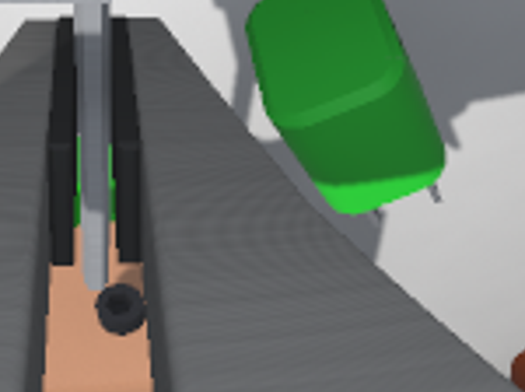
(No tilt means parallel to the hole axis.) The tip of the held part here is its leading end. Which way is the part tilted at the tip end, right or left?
Left
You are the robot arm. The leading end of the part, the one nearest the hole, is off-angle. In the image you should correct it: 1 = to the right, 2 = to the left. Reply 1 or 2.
1
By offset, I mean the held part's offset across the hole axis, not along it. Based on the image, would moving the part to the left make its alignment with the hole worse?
Yes
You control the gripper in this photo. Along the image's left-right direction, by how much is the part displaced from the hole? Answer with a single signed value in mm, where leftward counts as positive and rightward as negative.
+2.5 mm
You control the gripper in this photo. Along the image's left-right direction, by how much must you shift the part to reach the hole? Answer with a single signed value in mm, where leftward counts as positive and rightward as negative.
-2.5 mm
